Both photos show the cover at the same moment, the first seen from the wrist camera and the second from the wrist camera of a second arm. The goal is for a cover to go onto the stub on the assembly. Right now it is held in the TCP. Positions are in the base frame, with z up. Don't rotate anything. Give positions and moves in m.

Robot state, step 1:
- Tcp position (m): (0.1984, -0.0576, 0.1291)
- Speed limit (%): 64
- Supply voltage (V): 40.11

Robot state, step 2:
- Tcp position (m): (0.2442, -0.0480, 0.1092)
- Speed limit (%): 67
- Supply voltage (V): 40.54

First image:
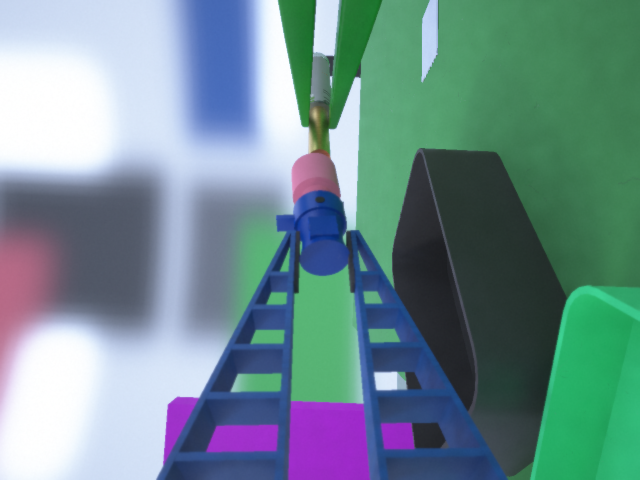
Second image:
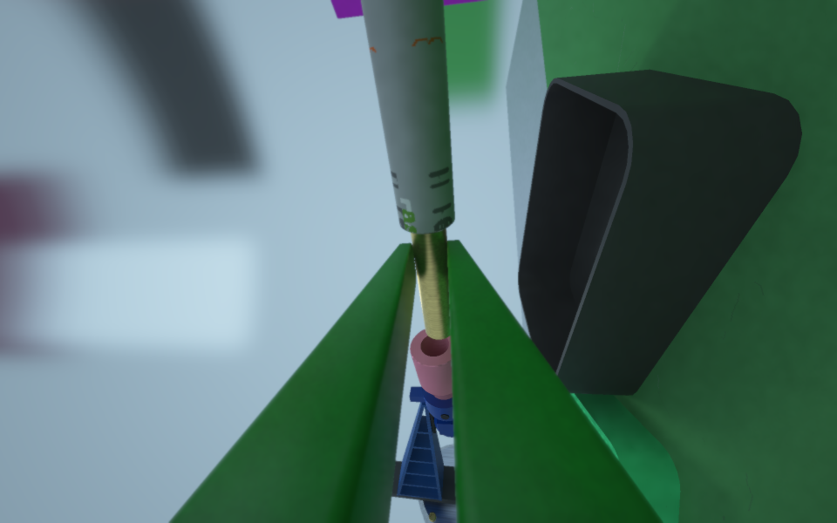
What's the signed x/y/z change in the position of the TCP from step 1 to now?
(0.0458, 0.0096, -0.0199)

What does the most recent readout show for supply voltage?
40.54 V

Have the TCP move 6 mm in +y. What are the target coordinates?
(0.2442, -0.0420, 0.1092)
